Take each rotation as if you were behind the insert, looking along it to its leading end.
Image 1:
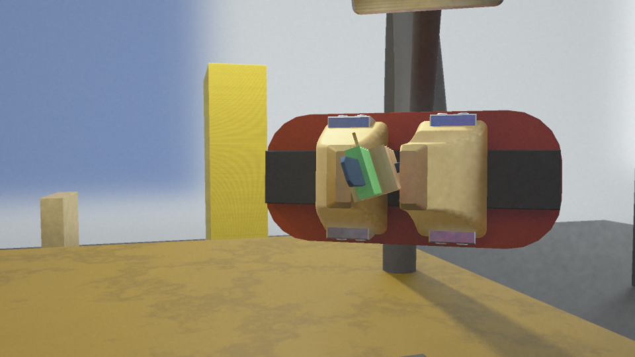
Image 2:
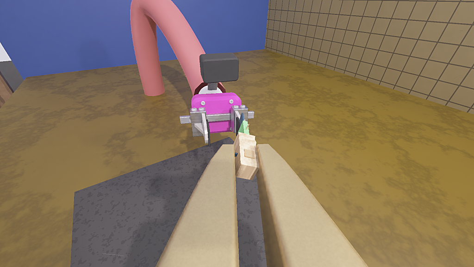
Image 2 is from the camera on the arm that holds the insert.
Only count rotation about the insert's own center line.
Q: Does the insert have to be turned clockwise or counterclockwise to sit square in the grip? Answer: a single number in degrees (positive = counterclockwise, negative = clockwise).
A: 18
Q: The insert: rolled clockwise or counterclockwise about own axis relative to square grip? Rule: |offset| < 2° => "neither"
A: Clockwise
